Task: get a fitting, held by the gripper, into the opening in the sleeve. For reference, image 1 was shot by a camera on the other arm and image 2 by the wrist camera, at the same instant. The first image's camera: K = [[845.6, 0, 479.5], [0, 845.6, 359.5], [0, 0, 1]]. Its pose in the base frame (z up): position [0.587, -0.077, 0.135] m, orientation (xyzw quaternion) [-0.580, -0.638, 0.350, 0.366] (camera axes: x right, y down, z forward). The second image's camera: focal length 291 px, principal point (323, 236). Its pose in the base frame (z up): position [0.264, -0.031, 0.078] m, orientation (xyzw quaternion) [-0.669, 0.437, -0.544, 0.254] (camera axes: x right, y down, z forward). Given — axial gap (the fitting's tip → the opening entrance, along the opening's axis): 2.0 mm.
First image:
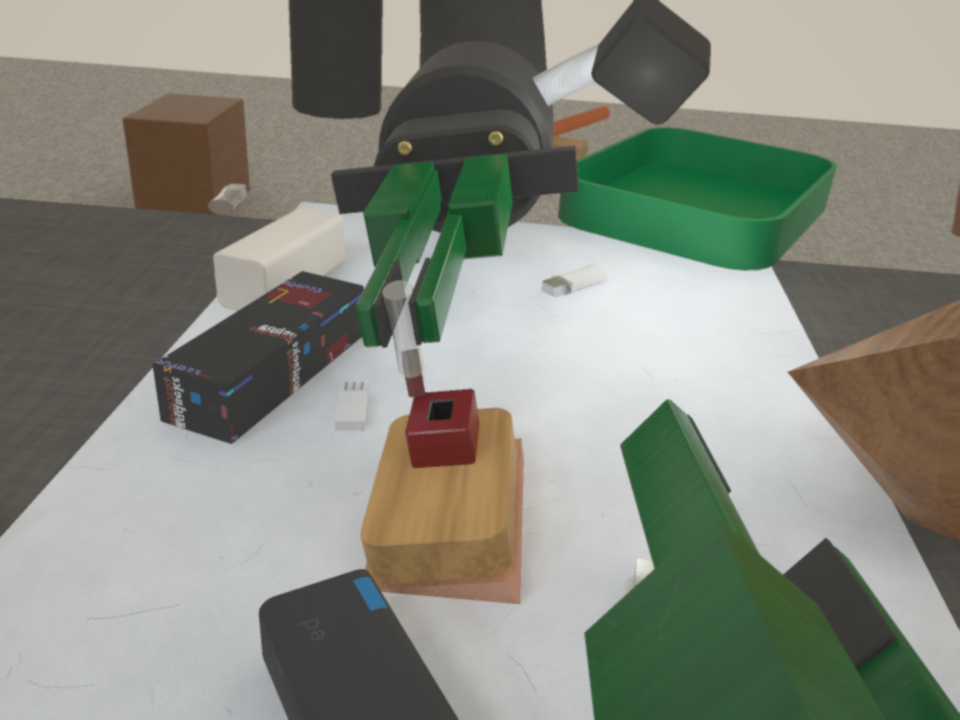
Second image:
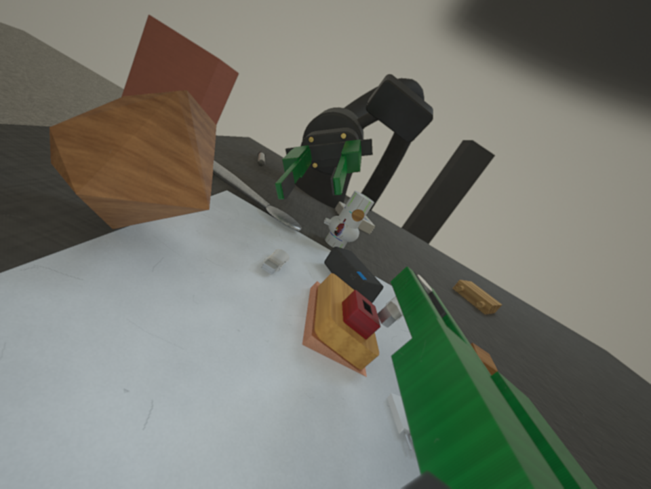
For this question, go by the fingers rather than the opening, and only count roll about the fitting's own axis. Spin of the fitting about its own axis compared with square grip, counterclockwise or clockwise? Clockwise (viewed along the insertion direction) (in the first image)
counterclockwise

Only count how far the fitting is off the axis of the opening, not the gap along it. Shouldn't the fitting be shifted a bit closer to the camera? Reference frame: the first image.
Yes

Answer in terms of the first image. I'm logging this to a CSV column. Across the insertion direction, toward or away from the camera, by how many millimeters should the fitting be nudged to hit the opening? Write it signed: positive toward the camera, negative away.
9.2

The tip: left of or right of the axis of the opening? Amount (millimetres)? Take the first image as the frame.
left, 5.3 mm

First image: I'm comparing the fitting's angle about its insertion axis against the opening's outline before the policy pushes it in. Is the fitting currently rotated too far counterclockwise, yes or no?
Yes.

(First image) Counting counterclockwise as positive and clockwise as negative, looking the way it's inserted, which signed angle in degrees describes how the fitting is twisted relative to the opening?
10.0°
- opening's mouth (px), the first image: (440, 409)
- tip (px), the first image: (416, 389)
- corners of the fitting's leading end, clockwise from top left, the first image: (408, 384), (423, 382), (424, 395), (409, 397)
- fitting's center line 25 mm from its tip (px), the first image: (400, 306)
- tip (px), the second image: (381, 321)
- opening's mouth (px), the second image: (367, 307)
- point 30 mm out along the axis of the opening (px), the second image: (408, 269)
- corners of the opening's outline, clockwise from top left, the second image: (362, 299), (370, 305), (372, 315), (364, 308)
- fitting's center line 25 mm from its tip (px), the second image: (418, 288)
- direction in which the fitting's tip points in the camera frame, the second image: [-0.66, 0.71, 0.25]
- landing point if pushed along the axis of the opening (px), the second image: (379, 323)
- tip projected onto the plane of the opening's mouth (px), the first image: (418, 396)

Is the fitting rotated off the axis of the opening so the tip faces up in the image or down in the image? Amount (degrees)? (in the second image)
0.0 degrees
